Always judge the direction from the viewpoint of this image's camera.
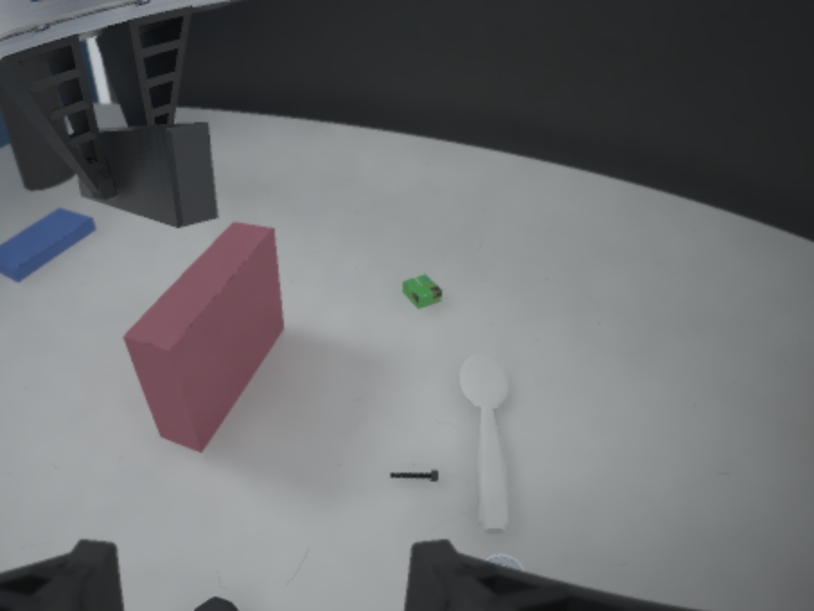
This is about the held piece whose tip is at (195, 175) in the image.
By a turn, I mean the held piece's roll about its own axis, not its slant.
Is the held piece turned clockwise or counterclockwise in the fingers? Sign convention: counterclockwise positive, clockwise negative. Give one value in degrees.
-10
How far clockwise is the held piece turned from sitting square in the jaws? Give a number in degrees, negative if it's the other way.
10
